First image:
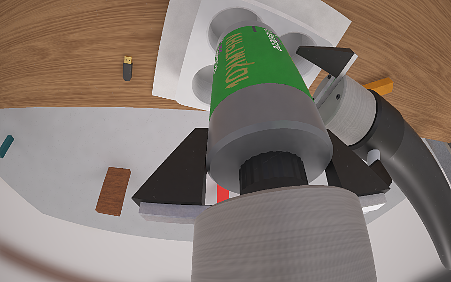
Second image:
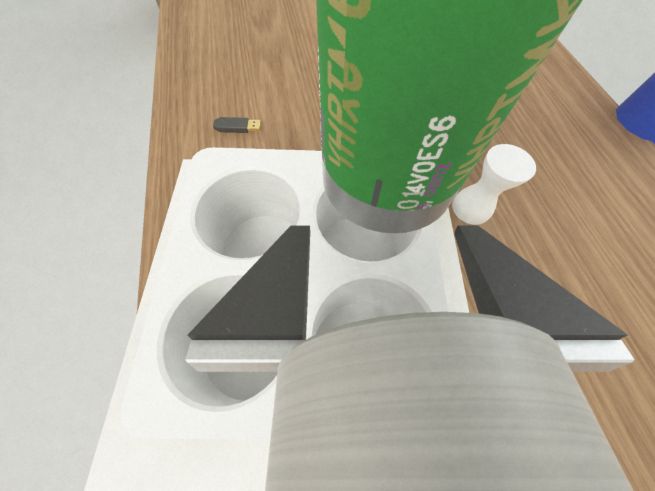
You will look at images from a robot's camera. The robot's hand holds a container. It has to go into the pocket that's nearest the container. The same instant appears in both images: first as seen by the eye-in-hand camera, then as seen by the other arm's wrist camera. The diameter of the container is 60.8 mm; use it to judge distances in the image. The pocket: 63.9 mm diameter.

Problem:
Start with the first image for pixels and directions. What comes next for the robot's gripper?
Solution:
Move the container 0.0079 m left and 0.0031 m closer to the camera. Then push it straight in.

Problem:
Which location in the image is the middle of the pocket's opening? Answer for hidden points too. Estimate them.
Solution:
(236, 35)

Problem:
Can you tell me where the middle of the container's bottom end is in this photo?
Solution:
(249, 50)

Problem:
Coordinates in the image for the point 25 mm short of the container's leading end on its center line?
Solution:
(251, 62)

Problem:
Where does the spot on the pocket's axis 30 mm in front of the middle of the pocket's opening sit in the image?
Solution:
(239, 44)

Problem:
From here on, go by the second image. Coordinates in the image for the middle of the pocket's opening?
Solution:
(367, 212)

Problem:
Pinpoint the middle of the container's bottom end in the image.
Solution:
(387, 179)

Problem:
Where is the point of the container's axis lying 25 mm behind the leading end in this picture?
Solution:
(398, 137)

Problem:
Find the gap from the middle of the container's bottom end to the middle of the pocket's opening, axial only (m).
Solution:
0.0424

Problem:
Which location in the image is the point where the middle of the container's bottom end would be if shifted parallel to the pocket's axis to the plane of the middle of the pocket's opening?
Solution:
(371, 224)

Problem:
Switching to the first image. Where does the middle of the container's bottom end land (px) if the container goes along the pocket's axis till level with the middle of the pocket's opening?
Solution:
(244, 36)
